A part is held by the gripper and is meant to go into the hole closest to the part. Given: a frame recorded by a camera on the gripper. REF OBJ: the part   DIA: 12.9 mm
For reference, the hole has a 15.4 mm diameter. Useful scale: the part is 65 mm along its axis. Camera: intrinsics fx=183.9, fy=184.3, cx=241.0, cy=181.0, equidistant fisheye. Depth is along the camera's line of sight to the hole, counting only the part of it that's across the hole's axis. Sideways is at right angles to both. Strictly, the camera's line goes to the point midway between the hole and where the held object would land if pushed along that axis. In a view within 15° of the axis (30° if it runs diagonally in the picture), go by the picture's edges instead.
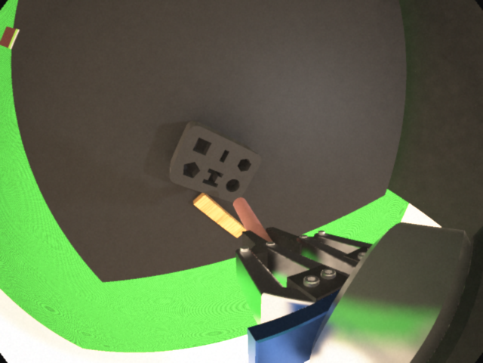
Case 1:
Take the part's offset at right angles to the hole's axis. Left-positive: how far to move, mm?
-3.3 mm
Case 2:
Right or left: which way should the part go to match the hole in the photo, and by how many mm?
Right, 3.3 mm
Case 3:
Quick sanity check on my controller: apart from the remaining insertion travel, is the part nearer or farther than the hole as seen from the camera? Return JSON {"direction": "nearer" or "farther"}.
{"direction": "farther"}
